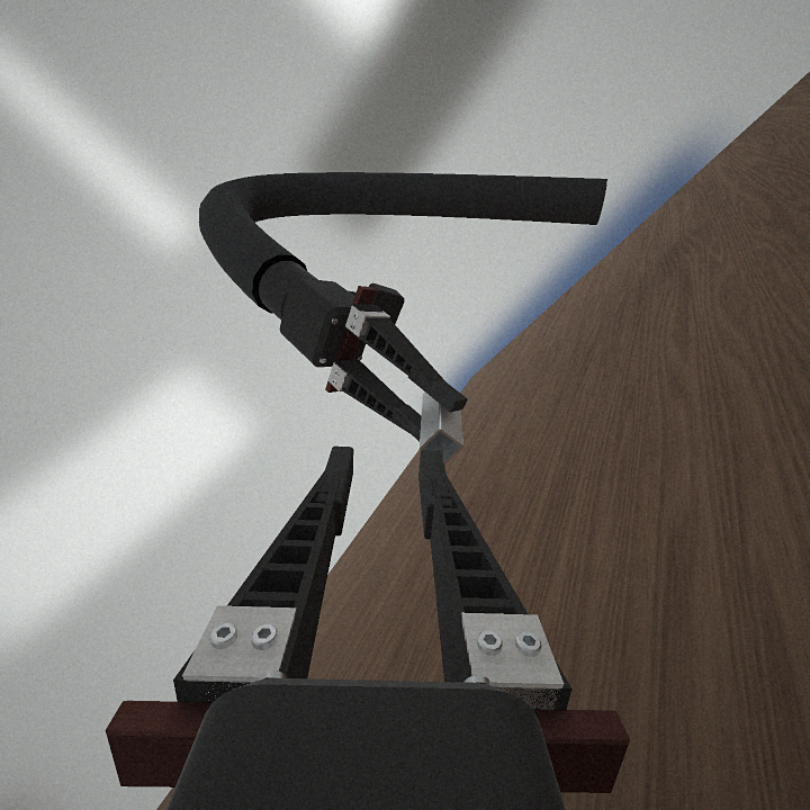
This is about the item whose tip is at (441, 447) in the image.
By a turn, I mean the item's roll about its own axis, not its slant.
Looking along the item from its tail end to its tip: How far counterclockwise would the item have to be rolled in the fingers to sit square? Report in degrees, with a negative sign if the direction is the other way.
-19

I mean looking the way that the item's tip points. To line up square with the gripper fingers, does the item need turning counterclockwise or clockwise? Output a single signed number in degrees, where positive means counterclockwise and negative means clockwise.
-19

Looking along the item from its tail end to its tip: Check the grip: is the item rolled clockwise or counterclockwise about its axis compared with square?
counterclockwise
